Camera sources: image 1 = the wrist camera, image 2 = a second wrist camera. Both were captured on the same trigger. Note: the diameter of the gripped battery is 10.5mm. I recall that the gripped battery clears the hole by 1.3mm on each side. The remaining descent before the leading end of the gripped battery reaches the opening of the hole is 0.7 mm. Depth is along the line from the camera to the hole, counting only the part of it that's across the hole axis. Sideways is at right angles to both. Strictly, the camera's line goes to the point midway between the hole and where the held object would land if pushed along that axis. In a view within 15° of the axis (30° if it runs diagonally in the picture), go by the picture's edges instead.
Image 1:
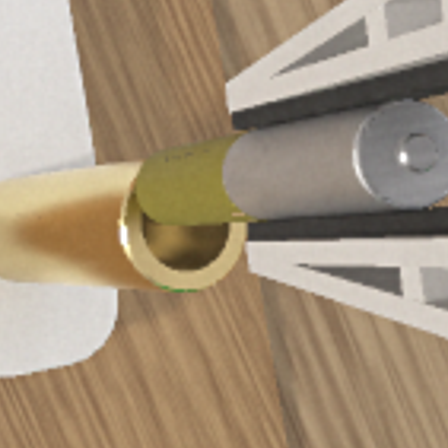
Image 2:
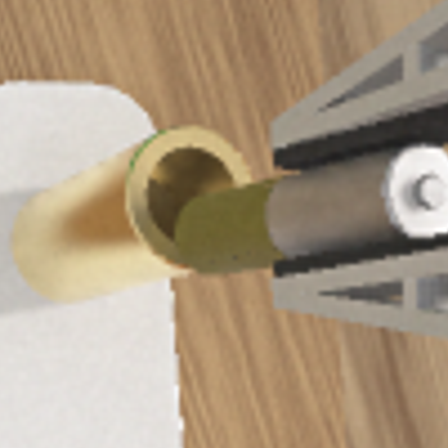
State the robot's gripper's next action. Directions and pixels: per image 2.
Tilt the gripped battery's back end 3.3° up in the image and 5.4° toward the camera, pivoting on its tip. Shift the gripped battery 5.3 mm up in the image. Then push it straight in.
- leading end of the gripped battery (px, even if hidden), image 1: (172, 187)
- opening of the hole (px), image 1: (185, 223)
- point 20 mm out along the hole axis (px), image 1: (293, 218)
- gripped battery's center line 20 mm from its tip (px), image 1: (259, 175)
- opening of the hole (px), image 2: (192, 197)
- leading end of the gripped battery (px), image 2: (208, 236)
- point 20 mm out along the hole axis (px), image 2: (262, 170)
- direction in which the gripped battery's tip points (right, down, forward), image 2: [-0.50, -0.04, 0.86]
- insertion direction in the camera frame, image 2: [-0.40, -0.02, 0.91]
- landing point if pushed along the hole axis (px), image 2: (206, 236)
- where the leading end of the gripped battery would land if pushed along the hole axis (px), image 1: (169, 187)
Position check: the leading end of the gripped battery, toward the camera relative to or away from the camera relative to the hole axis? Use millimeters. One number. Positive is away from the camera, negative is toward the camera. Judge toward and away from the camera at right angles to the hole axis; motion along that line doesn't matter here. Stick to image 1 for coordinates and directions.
-2.0
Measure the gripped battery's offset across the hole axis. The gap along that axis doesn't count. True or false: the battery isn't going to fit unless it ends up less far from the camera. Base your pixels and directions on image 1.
False
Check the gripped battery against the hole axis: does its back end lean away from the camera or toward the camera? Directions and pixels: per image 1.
toward
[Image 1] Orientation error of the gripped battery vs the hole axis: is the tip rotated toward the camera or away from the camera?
away
